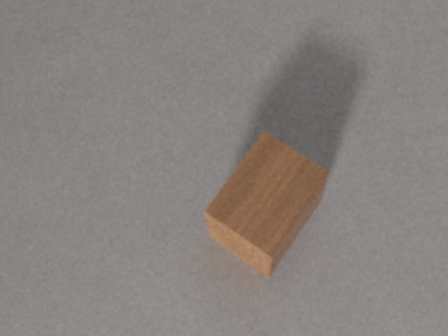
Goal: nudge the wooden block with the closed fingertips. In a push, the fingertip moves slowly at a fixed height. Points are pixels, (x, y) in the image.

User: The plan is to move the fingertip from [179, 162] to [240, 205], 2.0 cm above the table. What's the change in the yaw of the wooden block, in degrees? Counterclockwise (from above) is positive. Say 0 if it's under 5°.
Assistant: 33
